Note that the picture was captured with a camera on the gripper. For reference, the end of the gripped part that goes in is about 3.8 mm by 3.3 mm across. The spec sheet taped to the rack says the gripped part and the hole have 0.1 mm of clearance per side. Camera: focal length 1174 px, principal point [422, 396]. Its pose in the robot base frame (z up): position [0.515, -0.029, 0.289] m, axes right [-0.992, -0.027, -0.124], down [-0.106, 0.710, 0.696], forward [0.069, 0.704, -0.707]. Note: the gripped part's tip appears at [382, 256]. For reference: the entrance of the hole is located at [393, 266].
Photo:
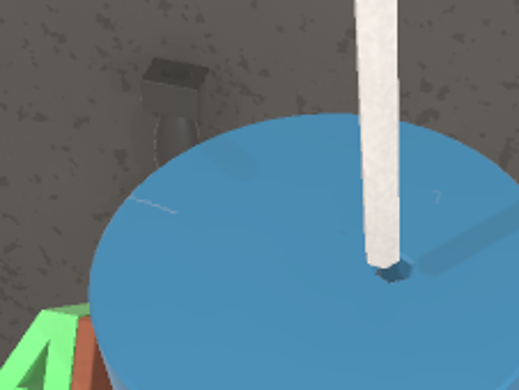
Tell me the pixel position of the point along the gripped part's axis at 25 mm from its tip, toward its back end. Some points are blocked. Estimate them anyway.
[377, 53]

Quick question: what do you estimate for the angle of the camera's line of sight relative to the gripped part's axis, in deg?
44 deg

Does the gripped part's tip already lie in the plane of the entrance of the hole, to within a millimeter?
no

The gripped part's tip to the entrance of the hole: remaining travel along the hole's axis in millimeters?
5.4 mm

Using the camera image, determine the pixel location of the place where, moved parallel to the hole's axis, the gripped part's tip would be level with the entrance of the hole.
[383, 292]

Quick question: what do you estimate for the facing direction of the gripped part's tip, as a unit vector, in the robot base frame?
[0.00, 0.99, -0.14]

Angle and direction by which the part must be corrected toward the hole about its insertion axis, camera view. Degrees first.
20° clockwise

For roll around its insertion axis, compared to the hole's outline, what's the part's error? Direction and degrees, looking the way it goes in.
Counterclockwise 20°

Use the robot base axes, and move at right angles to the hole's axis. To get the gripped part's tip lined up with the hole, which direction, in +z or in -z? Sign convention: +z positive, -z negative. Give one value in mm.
-3.8

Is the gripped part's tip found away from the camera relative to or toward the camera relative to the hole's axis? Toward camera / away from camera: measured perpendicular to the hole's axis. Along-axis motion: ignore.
toward

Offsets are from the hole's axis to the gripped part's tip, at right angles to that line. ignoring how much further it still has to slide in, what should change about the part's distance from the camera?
make it farther

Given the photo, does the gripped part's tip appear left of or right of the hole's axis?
left

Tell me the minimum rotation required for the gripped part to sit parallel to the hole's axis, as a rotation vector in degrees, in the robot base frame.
[0, 0, 0]
